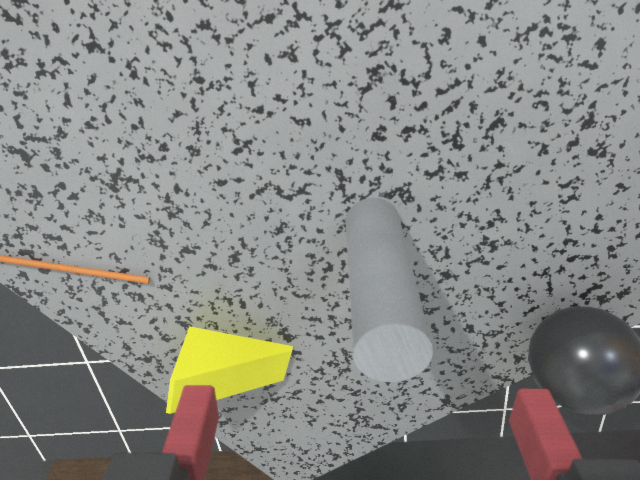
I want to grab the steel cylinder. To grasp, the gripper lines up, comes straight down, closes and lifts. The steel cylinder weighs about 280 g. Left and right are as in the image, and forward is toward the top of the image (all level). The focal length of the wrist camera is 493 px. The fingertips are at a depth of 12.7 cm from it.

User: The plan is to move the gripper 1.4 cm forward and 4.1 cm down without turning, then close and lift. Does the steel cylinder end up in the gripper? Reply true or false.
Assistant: false
